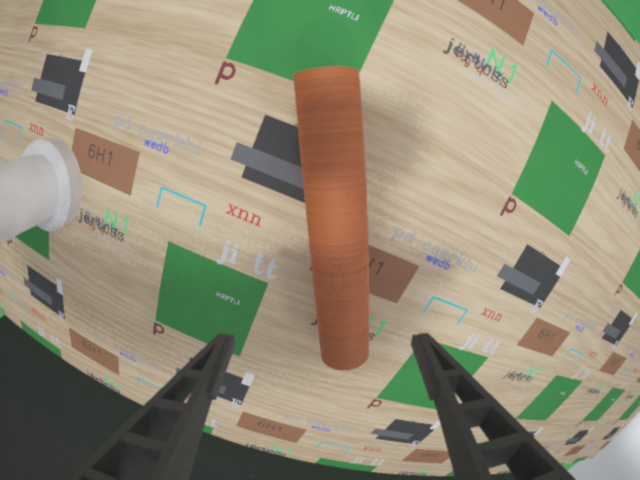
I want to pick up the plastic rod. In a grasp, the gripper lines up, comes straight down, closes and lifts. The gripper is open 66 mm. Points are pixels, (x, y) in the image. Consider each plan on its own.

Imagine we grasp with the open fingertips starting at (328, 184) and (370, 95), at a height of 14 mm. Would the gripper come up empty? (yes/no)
yes

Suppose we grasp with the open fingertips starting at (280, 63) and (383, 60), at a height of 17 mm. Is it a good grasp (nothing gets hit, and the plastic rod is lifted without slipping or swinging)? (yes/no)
no

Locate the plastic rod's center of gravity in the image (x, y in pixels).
(338, 235)

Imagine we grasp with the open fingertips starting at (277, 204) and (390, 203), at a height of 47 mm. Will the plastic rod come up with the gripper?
No

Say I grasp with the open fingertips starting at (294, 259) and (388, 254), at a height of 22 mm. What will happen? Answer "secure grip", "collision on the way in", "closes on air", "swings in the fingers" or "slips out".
secure grip

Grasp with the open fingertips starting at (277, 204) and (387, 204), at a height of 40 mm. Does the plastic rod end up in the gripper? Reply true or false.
false
